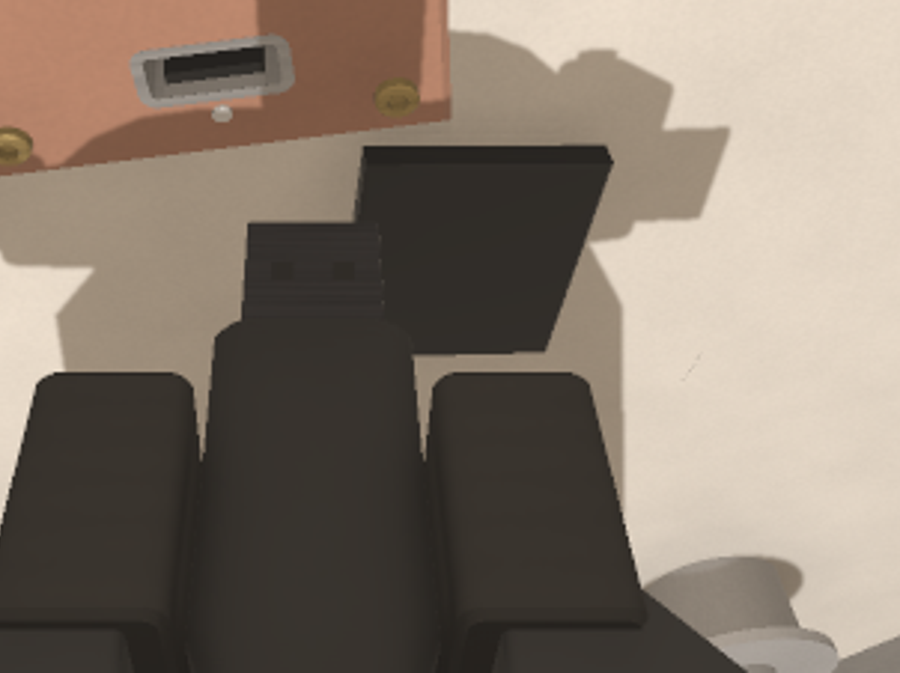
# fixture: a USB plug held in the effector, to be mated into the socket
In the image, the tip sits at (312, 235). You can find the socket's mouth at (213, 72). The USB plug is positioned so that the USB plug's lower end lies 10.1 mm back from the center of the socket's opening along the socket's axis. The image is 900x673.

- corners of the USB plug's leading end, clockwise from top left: (247, 219), (378, 219), (376, 251), (249, 251)
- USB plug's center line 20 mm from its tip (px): (312, 445)
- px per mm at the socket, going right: 10.7
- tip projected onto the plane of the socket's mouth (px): (306, 154)
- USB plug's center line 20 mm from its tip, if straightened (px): (330, 449)
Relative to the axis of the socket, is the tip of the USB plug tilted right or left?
right
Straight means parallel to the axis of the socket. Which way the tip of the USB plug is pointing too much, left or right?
It points too much to the right.
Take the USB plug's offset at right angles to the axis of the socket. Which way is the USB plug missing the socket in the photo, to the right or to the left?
It's missing it to the right.
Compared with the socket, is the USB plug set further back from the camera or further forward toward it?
Further back
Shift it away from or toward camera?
Toward
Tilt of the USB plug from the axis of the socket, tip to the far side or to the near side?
far side
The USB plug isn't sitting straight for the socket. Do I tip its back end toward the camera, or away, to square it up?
Away
